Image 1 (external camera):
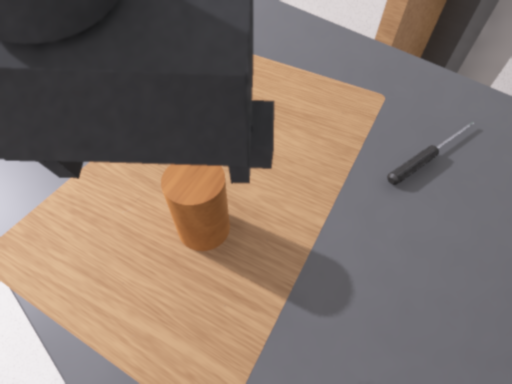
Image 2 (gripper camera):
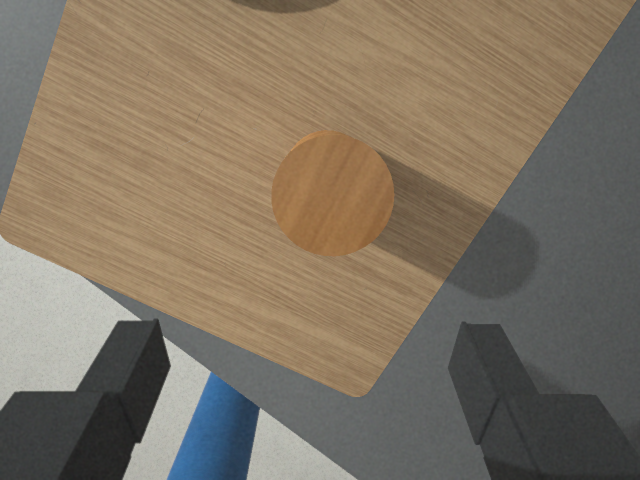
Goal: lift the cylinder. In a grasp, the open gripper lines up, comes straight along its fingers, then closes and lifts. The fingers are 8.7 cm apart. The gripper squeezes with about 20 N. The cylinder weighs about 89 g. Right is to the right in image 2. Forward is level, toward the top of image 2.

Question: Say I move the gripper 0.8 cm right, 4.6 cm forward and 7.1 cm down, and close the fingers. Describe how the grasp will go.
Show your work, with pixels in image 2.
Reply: Open fingertips: [231, 161] and [427, 165]
Their height above the table: 5.7 cm
Way in: clear.
The fingers overlap it by 2.2 cm from their tips.
Width at the pads: 4.9 cm
Once gripped, the pads press on it head-on.
Weight: about 89 g
Center of mass: [329, 183]
The pads can hold that.
Answer: It's held firmly, and lifts cleanly.

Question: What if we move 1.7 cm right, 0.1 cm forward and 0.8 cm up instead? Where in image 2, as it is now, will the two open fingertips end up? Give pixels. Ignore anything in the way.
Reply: [214, 354] and [522, 356]
